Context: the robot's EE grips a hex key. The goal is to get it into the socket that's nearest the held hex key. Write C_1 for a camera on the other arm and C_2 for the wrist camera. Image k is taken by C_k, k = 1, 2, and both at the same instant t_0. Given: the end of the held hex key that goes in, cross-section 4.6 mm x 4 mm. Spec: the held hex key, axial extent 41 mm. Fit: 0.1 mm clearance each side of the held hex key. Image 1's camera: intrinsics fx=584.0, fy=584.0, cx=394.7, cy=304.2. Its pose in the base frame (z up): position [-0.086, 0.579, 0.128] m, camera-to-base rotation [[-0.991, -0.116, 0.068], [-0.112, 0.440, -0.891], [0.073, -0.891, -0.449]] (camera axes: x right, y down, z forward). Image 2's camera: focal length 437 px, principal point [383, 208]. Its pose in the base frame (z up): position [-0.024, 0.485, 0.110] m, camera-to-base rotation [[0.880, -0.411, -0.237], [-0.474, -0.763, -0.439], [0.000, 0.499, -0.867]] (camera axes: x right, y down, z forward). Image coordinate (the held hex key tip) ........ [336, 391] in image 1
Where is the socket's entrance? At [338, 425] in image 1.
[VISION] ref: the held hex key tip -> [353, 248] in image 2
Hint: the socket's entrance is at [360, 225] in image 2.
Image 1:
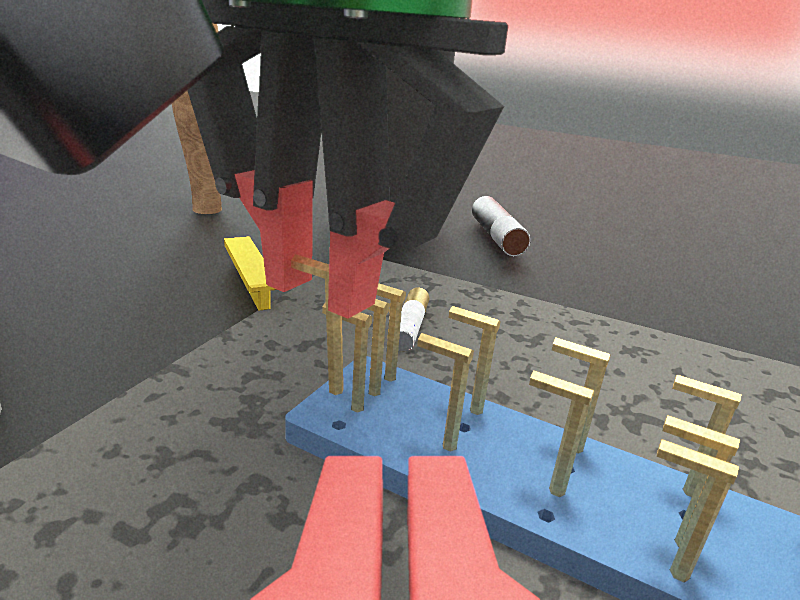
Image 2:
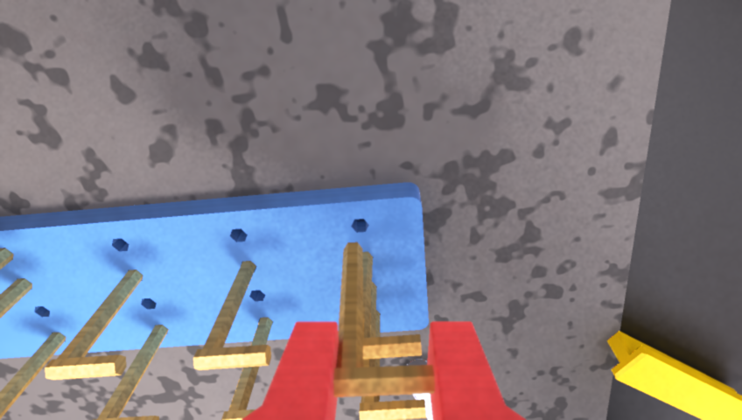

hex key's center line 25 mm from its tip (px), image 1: [334, 318]
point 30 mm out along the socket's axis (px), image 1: [342, 344]
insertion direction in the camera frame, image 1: [-0.07, 0.89, 0.45]
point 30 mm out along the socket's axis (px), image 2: [353, 300]
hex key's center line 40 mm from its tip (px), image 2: [348, 388]
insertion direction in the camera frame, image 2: [0.00, -0.50, 0.87]
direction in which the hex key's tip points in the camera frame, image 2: [-0.04, -0.47, 0.88]
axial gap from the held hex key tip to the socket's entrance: 15.0 mm
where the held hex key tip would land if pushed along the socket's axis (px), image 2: [356, 216]
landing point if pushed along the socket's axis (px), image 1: [335, 430]
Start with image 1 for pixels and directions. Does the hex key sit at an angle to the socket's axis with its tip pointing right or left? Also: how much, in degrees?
right, 3 degrees
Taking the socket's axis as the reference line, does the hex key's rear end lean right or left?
left
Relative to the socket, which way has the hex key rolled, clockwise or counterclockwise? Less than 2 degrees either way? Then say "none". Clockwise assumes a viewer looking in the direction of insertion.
clockwise
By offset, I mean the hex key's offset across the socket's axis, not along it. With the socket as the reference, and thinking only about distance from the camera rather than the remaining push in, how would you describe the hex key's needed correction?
Further from the camera
